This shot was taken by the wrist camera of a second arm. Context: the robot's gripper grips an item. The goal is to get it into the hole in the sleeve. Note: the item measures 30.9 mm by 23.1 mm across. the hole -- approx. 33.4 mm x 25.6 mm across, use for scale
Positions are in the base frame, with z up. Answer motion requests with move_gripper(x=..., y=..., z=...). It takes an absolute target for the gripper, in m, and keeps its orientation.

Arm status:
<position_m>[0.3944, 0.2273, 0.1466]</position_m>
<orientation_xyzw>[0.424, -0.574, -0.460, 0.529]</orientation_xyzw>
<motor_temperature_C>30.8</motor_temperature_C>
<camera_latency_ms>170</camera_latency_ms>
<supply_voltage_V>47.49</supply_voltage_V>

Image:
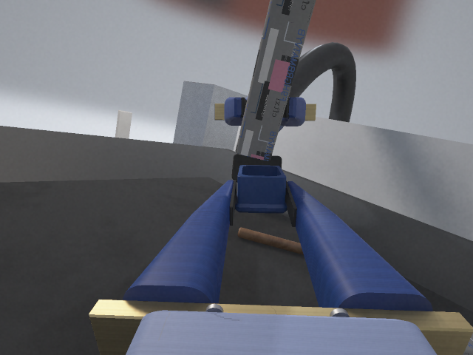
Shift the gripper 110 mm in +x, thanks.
move_gripper(x=0.5044, y=0.2273, z=0.1466)
